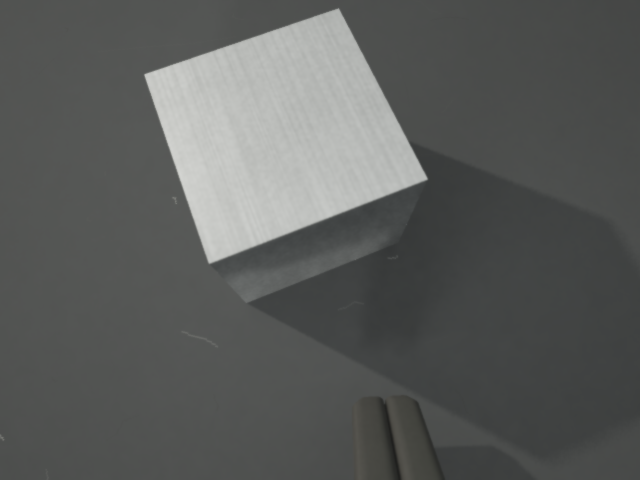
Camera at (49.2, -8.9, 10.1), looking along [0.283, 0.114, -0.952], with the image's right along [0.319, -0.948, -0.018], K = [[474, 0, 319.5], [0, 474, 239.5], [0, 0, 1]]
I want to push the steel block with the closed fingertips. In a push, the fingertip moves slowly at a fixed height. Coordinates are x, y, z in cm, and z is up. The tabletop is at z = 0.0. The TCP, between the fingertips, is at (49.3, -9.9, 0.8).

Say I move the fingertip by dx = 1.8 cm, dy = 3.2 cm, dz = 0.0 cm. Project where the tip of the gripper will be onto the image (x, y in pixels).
(258, 262)

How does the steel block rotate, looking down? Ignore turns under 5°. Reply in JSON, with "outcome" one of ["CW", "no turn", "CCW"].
{"outcome": "CW"}
